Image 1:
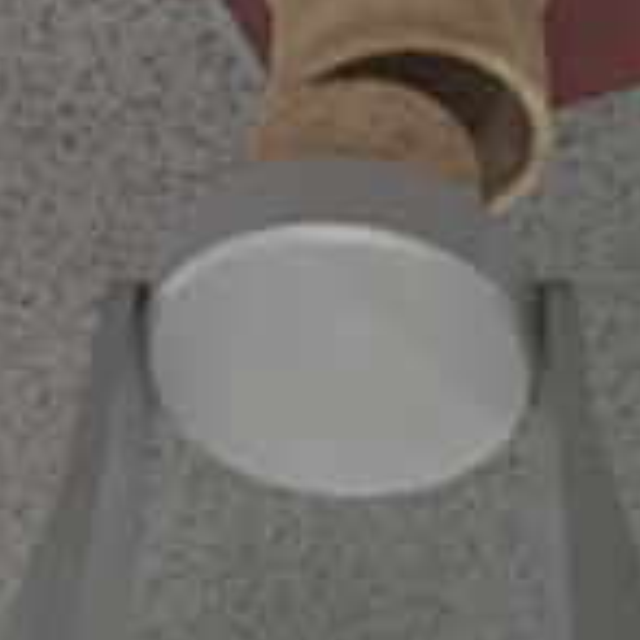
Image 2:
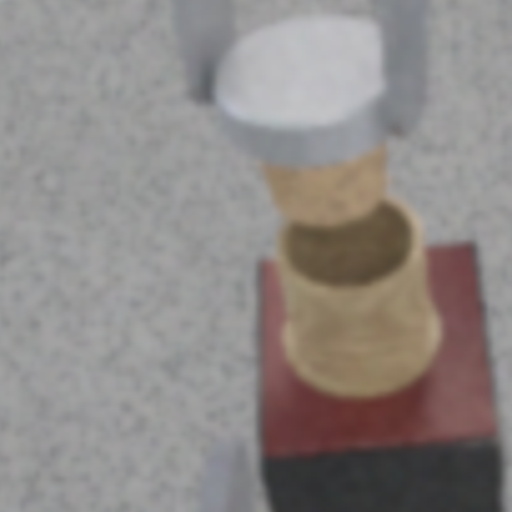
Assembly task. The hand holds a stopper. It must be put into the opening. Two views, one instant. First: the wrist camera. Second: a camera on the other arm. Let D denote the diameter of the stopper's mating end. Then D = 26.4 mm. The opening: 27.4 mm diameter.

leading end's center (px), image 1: (361,171)
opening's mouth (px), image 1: (409,141)
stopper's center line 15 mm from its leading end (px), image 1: (349,273)
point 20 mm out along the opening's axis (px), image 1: (411,282)
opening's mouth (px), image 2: (349,240)
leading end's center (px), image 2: (329,188)
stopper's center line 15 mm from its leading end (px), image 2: (318,126)
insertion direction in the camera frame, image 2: [0.03, 0.59, 0.81]
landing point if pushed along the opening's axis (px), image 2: (334,219)
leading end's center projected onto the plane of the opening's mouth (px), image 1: (362,110)

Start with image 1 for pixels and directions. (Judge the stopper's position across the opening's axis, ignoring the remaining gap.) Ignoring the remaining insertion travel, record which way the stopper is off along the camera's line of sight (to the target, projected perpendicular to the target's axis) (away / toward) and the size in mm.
Toward, 4.8 mm

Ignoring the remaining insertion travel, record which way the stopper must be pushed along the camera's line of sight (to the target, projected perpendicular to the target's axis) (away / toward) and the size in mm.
Away, 4.8 mm

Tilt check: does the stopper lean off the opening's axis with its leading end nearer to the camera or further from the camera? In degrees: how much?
4.6 degrees further

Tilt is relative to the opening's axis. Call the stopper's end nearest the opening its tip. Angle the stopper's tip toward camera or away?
toward

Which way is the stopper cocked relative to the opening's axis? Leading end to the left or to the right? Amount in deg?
3.9 degrees right

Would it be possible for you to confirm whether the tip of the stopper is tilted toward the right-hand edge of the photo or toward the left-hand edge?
It is tilted toward the right-hand edge.
